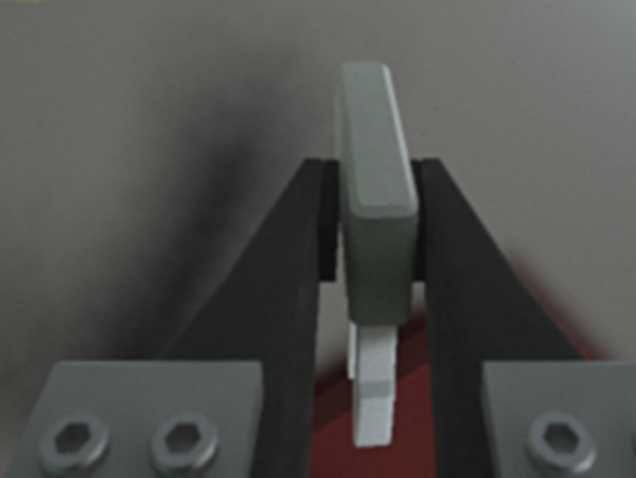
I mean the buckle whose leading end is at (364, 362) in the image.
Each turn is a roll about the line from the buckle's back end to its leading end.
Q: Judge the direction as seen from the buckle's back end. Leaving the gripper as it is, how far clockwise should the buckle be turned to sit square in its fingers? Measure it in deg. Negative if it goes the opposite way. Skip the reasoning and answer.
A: 5.5
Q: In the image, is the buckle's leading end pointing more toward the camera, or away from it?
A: away
